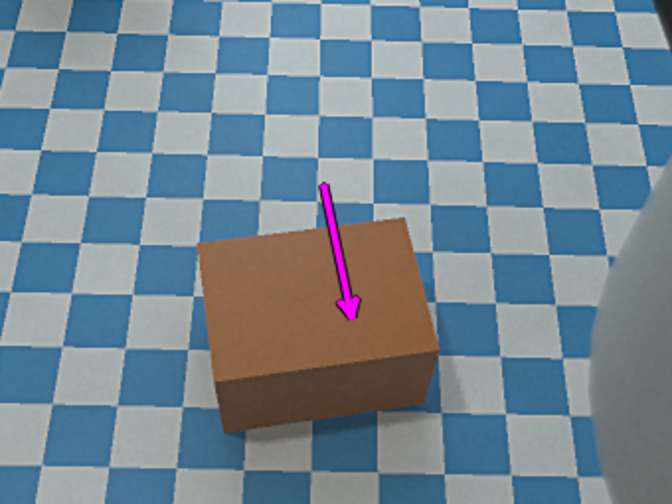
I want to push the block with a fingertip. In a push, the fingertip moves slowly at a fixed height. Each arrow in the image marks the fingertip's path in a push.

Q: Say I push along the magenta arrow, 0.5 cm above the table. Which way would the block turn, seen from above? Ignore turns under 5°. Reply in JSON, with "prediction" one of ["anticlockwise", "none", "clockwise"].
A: {"prediction": "clockwise"}
